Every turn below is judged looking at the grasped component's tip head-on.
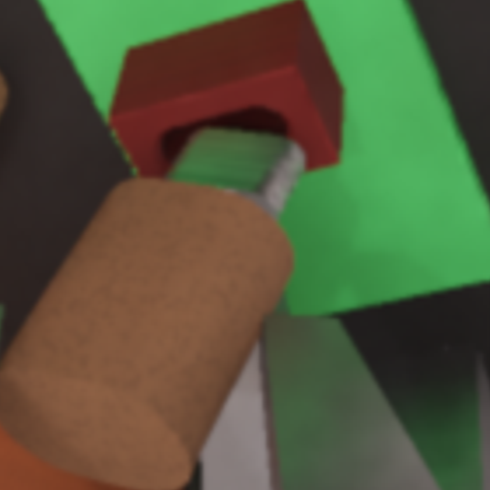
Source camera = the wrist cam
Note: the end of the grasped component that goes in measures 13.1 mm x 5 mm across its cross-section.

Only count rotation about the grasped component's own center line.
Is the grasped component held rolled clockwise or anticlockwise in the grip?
clockwise
